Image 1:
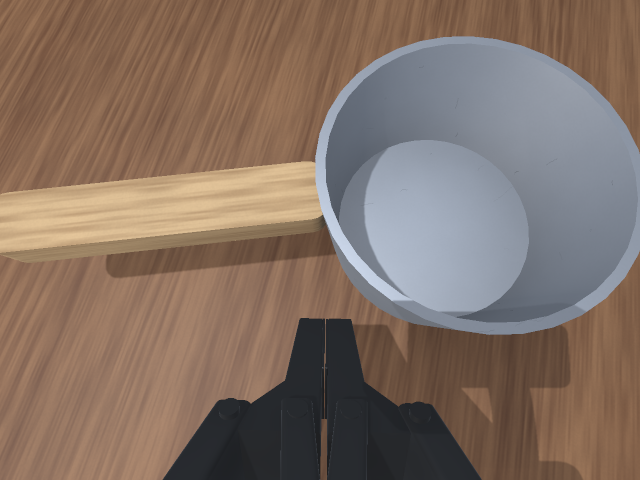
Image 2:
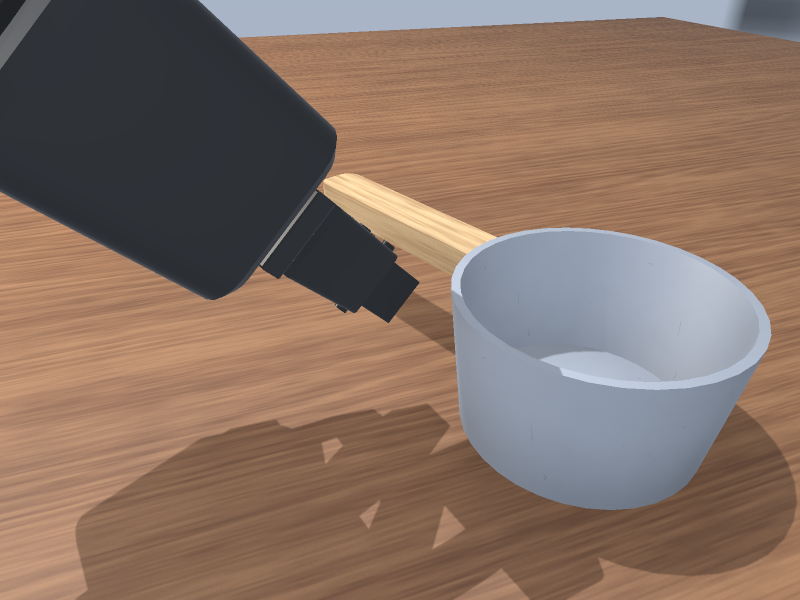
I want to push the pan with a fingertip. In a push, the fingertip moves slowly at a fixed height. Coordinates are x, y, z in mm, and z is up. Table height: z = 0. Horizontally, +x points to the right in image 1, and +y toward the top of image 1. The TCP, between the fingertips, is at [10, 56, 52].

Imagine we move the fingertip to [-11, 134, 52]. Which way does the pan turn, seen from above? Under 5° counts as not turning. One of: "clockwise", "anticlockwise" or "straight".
clockwise
